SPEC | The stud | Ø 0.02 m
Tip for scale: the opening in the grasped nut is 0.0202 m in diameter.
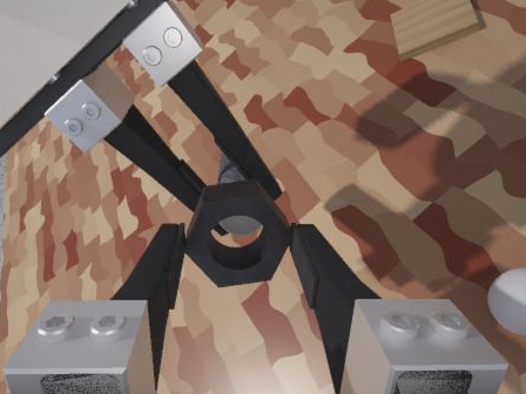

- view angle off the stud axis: 23°
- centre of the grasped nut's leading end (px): (236, 222)
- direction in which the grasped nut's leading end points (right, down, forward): [-0.04, -0.40, 0.92]
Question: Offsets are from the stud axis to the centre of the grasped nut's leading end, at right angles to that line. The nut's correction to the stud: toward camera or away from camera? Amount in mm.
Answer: Toward camera, 1 mm.
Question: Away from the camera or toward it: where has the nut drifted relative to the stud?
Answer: Away from it
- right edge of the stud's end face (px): (265, 213)
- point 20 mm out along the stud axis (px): (242, 236)
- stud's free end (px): (241, 213)
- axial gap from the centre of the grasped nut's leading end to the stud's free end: 6 mm
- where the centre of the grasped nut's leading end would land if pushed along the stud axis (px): (236, 216)
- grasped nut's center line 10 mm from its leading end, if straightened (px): (236, 234)
